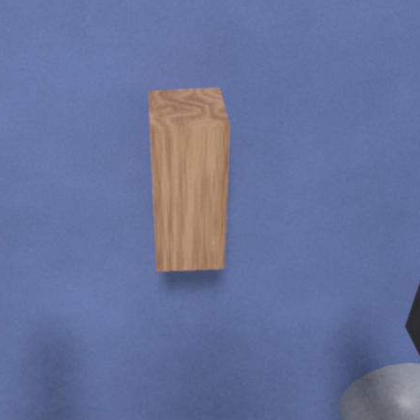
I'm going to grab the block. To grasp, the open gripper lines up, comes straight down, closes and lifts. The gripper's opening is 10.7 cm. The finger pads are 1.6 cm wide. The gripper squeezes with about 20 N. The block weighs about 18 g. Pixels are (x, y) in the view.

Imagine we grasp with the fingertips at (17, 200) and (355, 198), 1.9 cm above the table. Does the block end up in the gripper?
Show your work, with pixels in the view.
Way in: clear.
The fingers overlap it by 0.8 cm from their tips.
Width at the pads: 2.2 cm
Once gripped, the pads press on it head-on.
Weight: about 18 g
Center of mass: (187, 181), 0.3 cm horizontally from the middle of where it's gripped
The pads can hold that.
Answer: Yes
